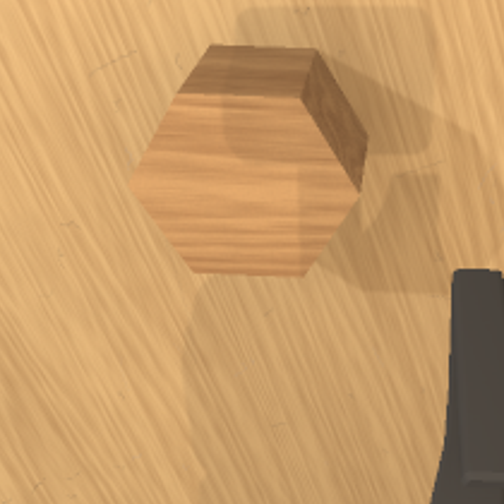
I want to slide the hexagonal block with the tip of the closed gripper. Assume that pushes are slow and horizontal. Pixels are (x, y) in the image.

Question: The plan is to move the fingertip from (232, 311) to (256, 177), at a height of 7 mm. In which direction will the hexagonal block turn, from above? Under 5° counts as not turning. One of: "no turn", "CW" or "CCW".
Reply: no turn
